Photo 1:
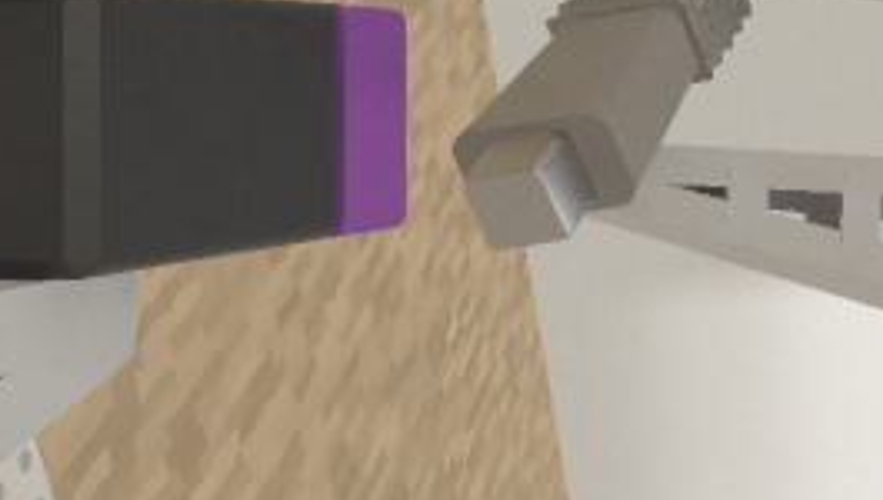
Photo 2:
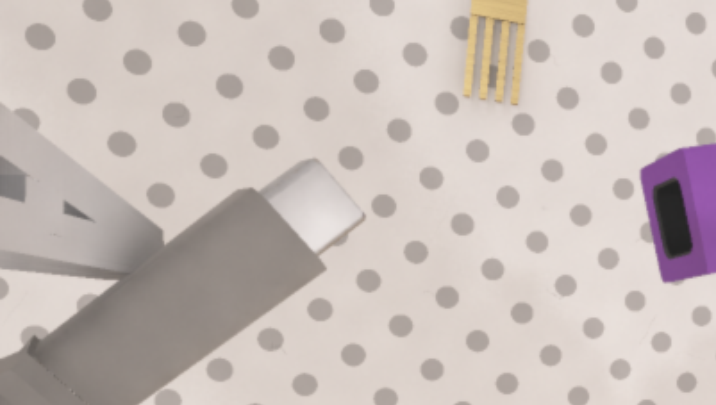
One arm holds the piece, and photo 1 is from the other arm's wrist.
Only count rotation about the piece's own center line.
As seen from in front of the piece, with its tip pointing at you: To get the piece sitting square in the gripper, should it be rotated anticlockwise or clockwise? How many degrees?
10° clockwise
